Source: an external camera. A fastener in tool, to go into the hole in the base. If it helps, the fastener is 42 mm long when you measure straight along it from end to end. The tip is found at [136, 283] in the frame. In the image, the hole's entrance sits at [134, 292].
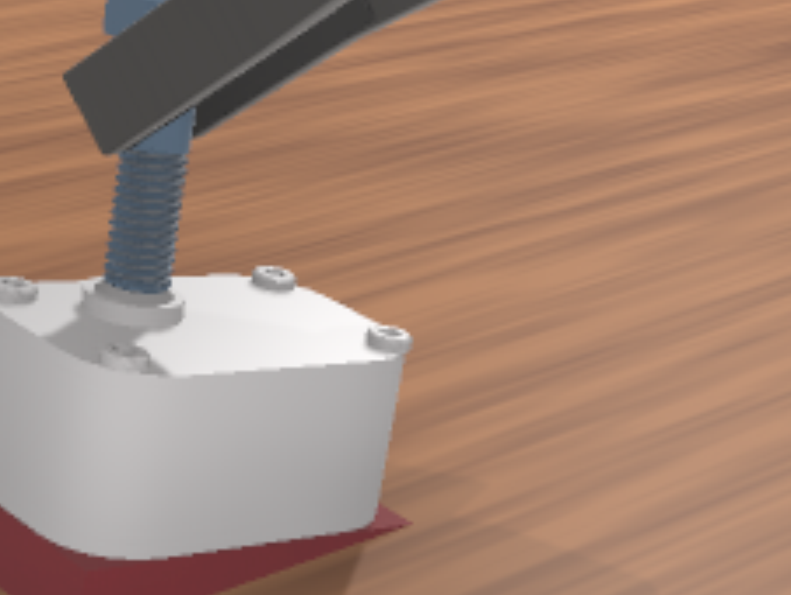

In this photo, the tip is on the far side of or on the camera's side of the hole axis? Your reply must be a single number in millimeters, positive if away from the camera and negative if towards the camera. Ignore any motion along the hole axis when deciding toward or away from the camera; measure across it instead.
-0.1
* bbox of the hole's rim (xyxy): [94, 279, 174, 305]
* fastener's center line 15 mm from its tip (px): [150, 180]
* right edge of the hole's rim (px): [174, 298]
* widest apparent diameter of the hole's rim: 82 px
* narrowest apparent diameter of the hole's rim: 23 px
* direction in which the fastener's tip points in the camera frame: [-0.19, 0.91, 0.38]
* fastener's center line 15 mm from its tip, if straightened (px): [150, 180]
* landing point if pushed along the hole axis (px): [135, 292]
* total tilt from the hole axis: 0 degrees
